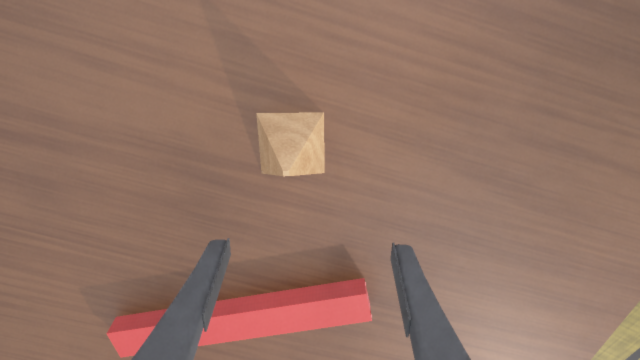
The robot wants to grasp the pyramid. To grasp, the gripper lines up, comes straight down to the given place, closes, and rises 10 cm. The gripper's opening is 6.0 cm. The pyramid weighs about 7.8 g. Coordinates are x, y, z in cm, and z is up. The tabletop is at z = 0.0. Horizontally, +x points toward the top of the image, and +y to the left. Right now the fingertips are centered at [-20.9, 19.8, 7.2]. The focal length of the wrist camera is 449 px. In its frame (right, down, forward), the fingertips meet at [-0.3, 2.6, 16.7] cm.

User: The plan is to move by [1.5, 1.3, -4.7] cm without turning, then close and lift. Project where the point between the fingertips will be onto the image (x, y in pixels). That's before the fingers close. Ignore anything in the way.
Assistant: [284, 158]

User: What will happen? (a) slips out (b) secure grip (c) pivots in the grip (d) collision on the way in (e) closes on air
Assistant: b

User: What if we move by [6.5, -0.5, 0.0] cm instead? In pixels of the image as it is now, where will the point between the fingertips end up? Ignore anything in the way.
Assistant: [325, 74]

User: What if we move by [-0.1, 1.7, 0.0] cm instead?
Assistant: [265, 250]
